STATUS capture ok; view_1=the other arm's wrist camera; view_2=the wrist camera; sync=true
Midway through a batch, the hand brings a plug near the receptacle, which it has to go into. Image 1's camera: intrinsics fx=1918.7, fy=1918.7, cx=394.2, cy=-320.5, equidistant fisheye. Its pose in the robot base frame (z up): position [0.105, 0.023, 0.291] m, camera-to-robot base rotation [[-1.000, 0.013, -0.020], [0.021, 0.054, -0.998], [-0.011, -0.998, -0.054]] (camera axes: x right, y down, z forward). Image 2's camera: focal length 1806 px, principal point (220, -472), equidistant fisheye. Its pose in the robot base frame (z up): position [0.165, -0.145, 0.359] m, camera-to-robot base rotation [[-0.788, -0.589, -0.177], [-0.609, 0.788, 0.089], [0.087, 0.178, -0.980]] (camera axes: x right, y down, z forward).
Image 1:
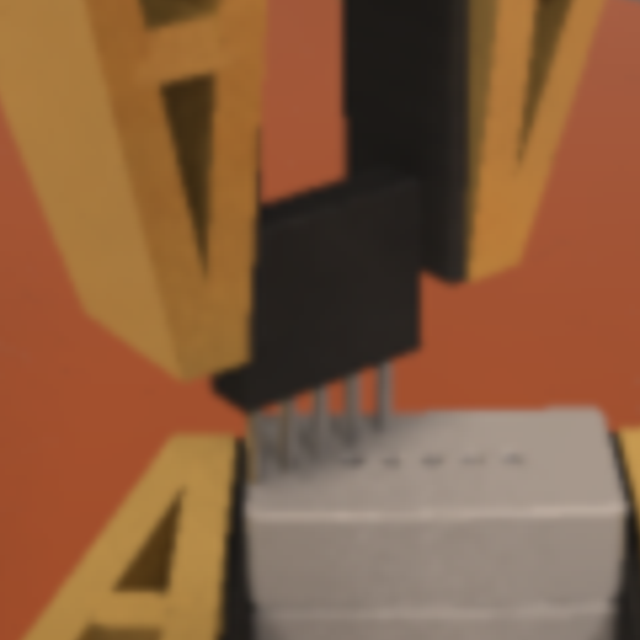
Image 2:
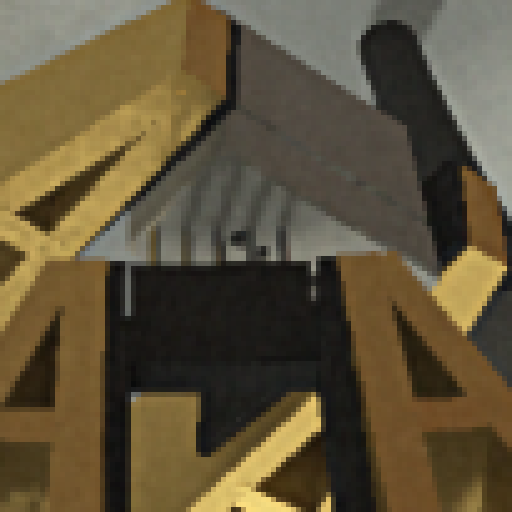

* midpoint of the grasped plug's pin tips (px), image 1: (322, 454)
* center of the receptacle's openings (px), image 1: (433, 459)
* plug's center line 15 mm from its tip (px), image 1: (315, 245)
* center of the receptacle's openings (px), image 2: (287, 267)
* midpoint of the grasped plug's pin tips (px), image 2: (217, 232)
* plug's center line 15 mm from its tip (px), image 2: (223, 351)
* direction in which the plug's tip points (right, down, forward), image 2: [-0.03, -0.25, 0.97]
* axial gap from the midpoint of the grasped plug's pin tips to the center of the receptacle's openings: 0.5 mm
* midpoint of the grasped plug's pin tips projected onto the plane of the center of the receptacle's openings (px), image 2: (217, 229)
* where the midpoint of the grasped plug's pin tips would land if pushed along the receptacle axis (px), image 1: (322, 461)

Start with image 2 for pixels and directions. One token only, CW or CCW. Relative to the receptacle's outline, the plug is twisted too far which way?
CCW

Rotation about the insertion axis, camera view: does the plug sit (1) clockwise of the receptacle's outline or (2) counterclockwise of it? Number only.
2

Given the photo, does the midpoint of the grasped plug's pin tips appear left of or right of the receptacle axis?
left

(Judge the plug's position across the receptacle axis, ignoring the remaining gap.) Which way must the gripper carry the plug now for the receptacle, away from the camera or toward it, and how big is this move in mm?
Away from the camera, 4.7 mm.

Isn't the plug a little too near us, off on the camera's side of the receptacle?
Yes
